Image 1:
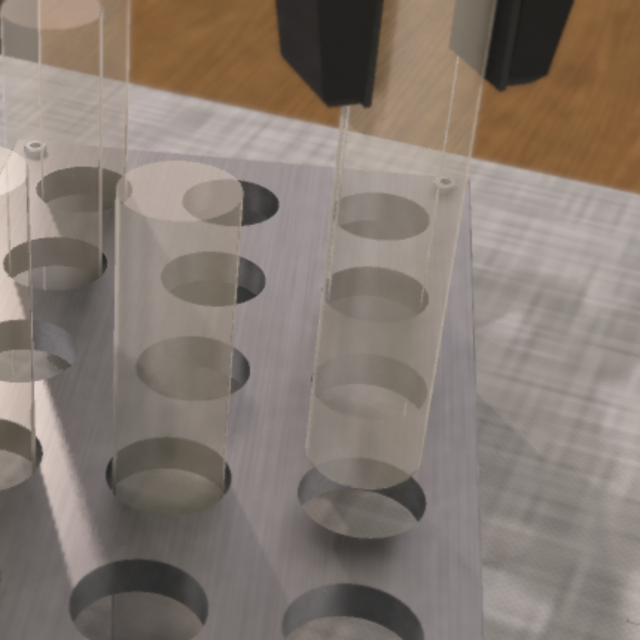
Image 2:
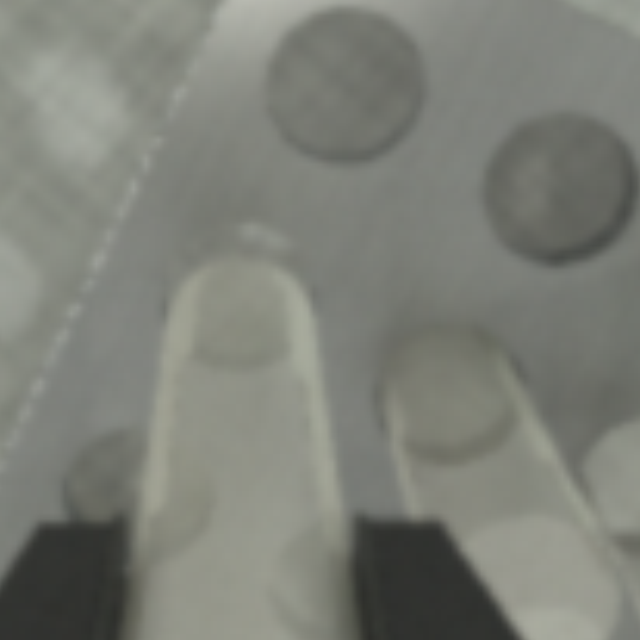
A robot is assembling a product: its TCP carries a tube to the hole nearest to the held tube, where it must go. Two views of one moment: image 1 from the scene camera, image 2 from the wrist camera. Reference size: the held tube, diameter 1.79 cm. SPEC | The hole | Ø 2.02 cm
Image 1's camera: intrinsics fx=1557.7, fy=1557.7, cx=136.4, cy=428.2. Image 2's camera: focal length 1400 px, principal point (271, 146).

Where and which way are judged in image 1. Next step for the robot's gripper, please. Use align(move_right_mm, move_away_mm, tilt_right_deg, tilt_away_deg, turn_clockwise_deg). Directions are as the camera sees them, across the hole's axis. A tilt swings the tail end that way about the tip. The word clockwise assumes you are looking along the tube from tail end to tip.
align(0.7, -0.8, 0, 0, 0)
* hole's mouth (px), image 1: (361, 496)
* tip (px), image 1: (362, 456)
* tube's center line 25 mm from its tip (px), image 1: (380, 321)
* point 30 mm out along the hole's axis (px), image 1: (383, 337)
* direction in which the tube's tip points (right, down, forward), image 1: [-0.02, 0.80, 0.60]
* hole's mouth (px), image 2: (238, 298)
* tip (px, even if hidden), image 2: (240, 325)
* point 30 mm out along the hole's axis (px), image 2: (238, 387)
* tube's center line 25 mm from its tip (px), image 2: (240, 403)
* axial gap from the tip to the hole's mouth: 7 mm
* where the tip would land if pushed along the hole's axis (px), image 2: (240, 306)
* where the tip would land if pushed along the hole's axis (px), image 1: (357, 492)
